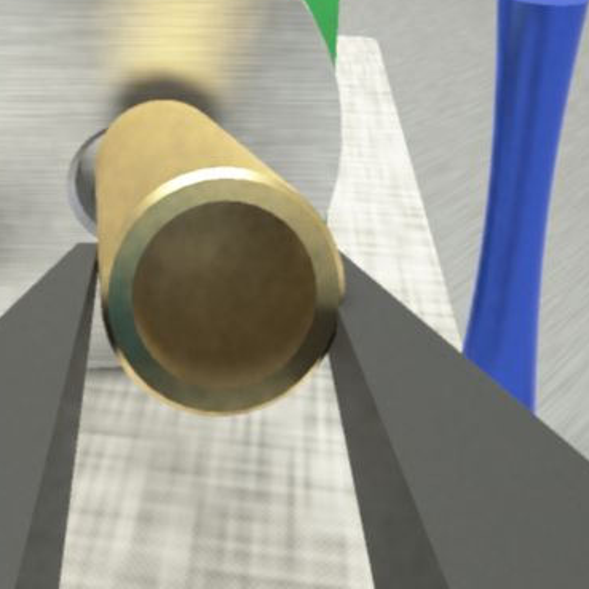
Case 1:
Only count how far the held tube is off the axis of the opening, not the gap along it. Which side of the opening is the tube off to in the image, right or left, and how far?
Right, 6.0 mm
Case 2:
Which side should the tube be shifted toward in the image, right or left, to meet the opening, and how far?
Left, 6.0 mm
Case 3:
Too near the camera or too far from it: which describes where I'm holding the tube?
Too near the camera.
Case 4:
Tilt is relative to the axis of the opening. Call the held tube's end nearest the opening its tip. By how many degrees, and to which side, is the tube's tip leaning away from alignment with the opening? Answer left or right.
4.8 degrees, left
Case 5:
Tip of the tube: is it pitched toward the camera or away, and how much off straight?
Away, 16.6°
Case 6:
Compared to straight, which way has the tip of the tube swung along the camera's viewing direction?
Away from the camera
